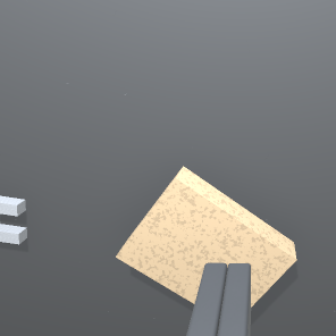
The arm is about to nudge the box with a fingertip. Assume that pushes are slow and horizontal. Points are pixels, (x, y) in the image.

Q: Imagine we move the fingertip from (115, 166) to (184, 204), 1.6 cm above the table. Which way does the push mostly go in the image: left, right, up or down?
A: right

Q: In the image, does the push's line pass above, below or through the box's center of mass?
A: Above it

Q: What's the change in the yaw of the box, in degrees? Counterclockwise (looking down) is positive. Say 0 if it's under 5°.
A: -10
